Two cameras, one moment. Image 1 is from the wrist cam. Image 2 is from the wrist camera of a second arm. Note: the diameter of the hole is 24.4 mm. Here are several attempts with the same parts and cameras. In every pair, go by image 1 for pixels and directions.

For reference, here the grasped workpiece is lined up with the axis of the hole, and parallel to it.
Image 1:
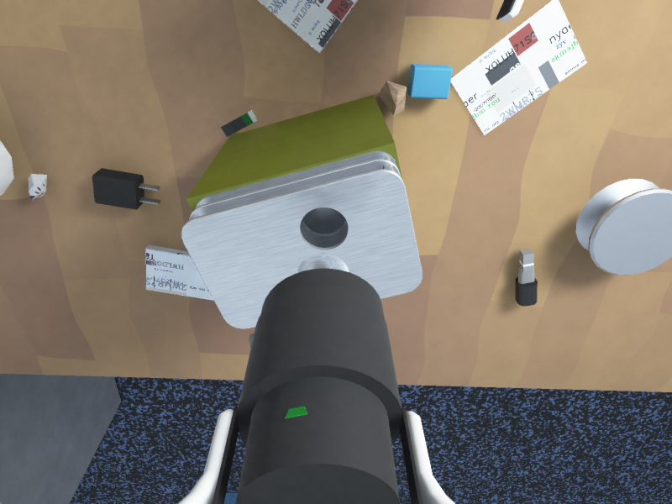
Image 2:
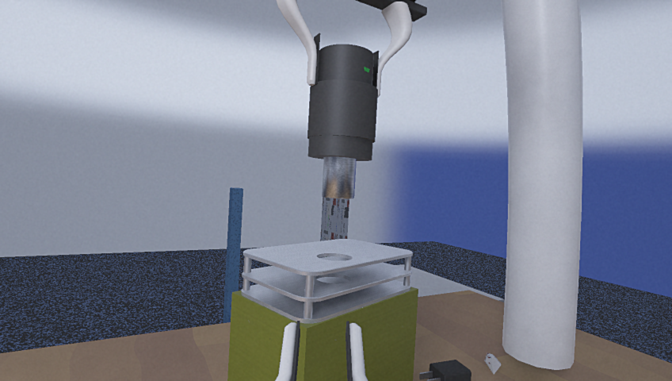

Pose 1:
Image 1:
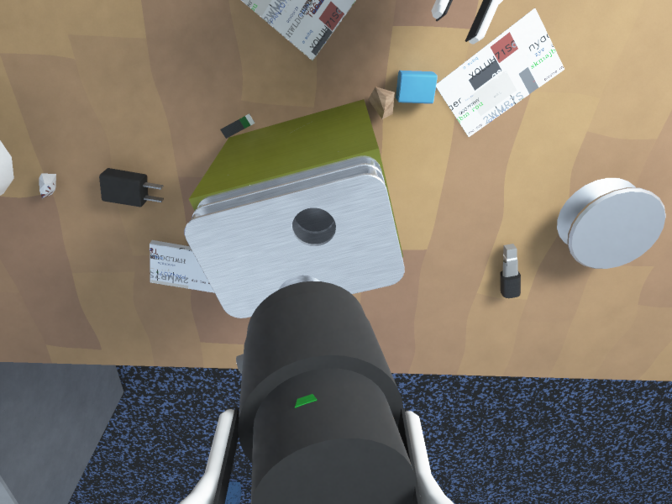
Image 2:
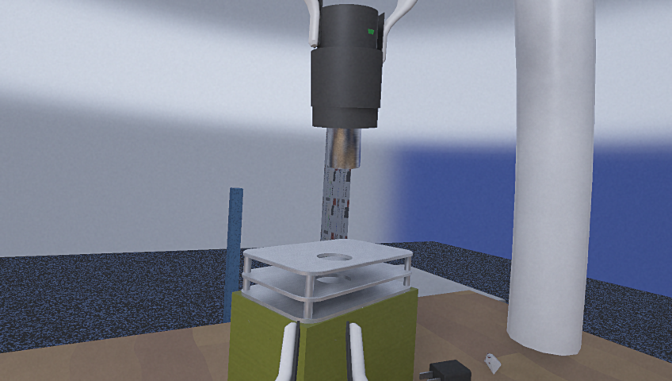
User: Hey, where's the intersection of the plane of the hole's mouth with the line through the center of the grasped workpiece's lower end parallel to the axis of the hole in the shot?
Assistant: [307, 227]

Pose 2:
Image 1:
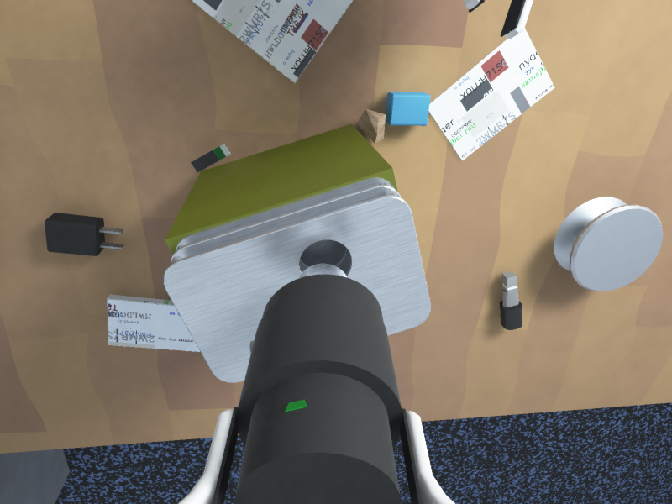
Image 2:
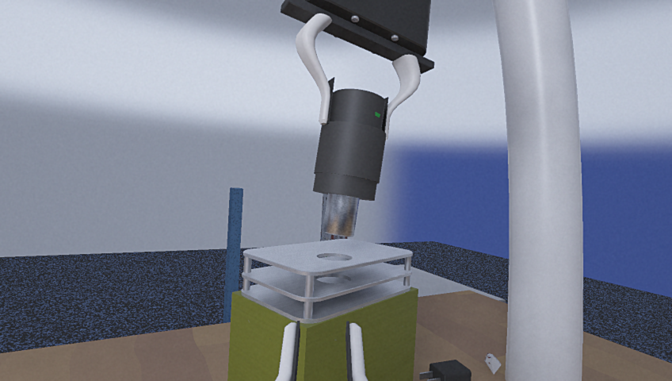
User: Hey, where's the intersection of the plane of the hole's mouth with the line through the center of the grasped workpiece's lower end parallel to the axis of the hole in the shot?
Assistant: [319, 268]

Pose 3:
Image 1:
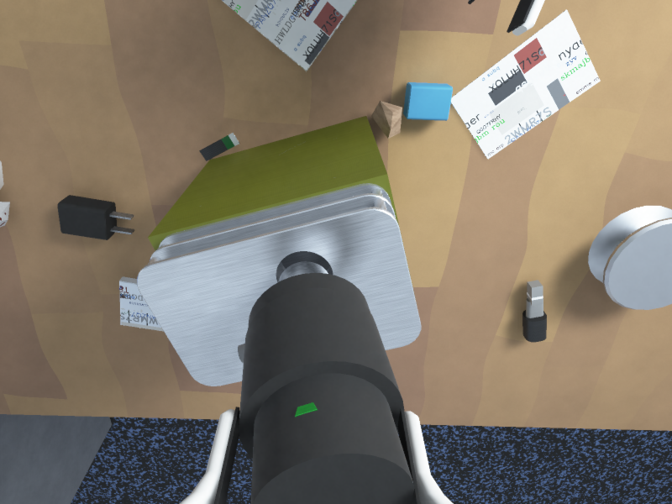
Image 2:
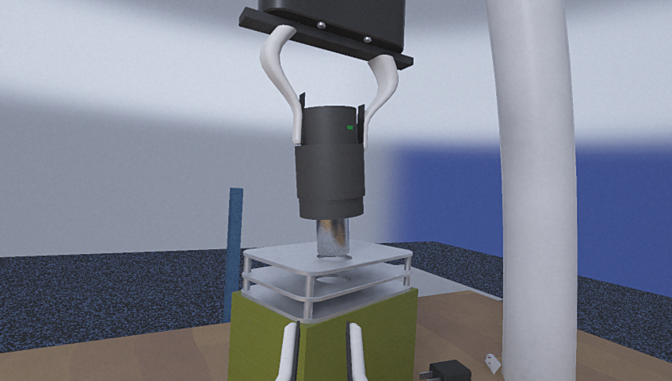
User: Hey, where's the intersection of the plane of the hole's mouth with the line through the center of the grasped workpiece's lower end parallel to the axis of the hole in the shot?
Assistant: [304, 279]
